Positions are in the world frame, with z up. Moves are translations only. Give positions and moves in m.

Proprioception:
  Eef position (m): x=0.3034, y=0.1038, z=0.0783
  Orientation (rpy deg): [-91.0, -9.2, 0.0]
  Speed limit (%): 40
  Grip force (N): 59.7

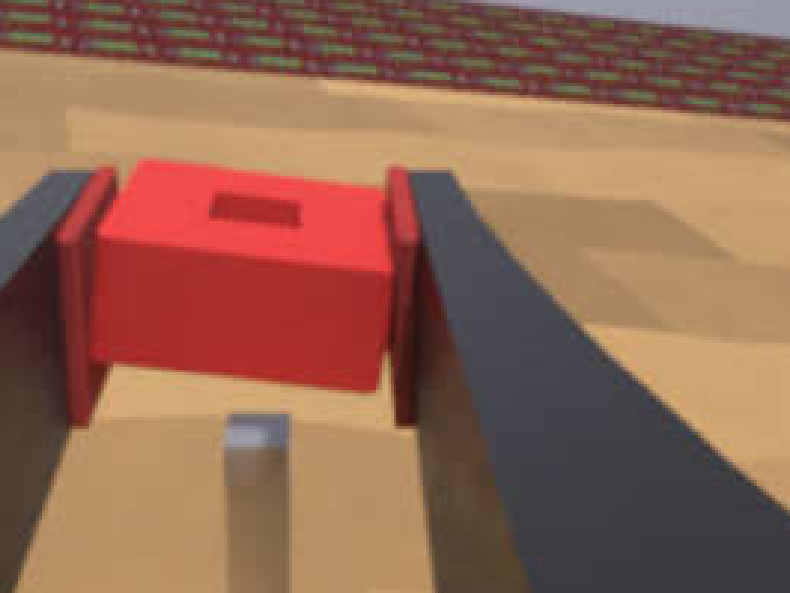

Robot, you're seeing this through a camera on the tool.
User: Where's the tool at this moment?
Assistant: x=0.3034, y=0.1038, z=0.0783
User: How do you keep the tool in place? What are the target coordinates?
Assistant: x=0.3034, y=0.1038, z=0.0783
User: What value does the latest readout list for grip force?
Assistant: 59.7 N
